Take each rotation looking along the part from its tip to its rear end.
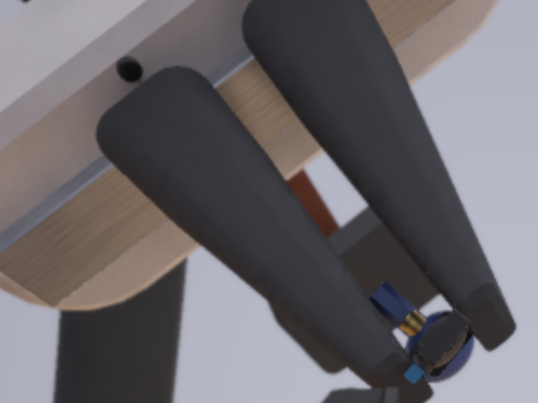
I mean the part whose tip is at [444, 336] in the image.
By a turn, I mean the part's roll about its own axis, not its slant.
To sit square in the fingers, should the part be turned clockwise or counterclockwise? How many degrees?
clockwise, 12°
